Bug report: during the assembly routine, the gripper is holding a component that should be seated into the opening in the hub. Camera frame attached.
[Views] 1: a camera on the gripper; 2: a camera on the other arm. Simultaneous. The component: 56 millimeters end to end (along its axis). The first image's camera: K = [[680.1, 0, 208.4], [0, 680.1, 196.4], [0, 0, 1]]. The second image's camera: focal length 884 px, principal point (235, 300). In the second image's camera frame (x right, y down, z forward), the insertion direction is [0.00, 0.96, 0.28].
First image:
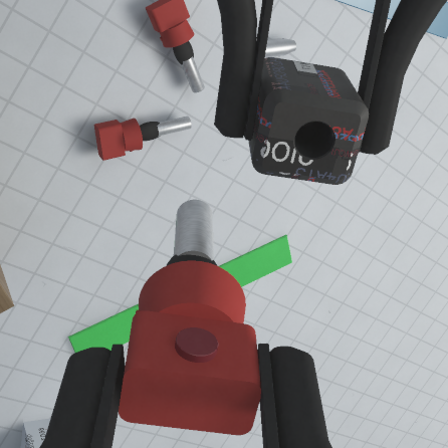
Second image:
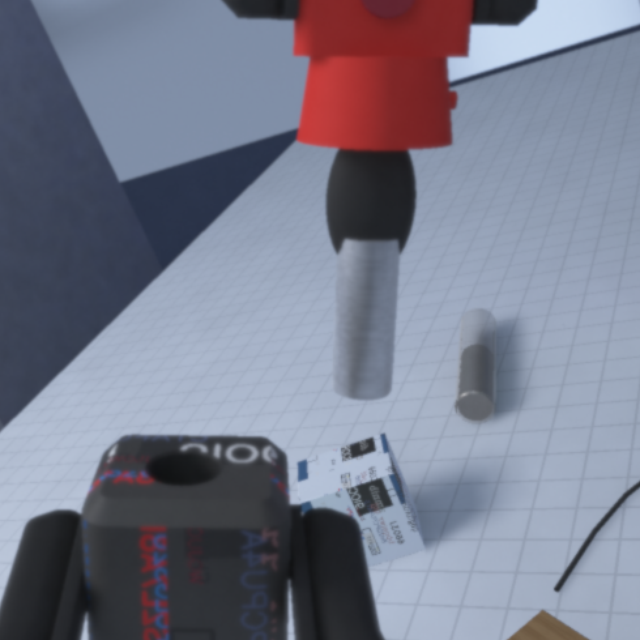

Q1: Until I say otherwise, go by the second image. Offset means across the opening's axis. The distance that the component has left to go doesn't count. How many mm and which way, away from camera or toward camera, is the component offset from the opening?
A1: 21.5 mm away from the camera.

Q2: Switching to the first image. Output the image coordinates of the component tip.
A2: (194, 214)

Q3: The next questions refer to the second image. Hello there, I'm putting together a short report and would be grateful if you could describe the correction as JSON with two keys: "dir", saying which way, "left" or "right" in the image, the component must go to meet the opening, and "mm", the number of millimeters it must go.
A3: {"dir": "left", "mm": 21.4}

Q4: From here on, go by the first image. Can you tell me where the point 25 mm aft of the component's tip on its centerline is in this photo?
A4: (192, 280)

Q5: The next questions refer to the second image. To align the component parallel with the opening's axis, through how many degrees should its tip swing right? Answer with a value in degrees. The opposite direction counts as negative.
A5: 0

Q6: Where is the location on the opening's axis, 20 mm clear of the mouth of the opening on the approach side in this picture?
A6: (181, 295)

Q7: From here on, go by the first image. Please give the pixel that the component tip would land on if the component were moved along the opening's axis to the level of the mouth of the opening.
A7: (194, 212)

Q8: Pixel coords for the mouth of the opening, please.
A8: (314, 140)

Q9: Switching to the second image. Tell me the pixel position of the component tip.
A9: (361, 389)

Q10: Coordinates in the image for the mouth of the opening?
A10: (184, 467)

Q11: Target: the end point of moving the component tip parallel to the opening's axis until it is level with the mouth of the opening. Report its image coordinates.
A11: (361, 396)

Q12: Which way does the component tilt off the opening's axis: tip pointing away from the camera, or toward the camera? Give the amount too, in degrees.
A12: 0°

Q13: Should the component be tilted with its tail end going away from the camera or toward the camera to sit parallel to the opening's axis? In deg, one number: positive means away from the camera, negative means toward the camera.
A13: 0

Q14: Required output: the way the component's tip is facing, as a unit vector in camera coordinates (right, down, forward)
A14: [-0.01, 0.96, 0.28]

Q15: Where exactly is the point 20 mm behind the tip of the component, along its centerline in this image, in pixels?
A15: (368, 242)
